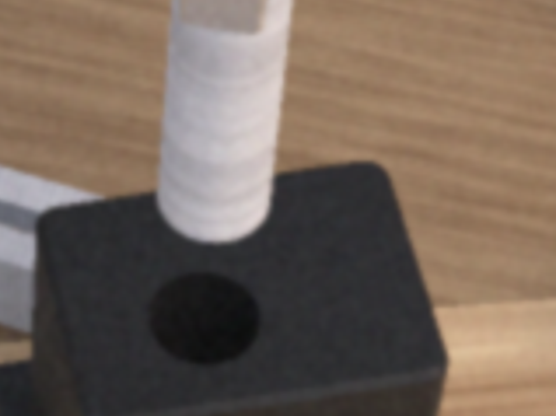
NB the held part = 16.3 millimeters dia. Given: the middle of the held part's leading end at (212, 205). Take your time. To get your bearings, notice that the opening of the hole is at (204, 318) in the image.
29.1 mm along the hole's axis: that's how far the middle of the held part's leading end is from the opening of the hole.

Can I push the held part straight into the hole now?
Yes. It's lined up and straight, so guide it straight in.
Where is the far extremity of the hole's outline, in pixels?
(208, 272)
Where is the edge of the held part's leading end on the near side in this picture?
(209, 238)
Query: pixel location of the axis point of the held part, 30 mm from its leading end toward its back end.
(224, 77)
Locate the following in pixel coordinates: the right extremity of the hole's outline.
(260, 324)
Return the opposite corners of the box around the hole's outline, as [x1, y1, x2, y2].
[148, 272, 260, 364]
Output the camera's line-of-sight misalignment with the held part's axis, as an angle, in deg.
37°
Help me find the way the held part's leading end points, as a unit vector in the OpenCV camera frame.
[0.00, 0.62, 0.78]
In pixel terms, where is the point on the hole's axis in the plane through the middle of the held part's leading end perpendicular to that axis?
(215, 205)
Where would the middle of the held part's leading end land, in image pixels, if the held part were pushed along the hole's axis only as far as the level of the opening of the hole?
(201, 318)
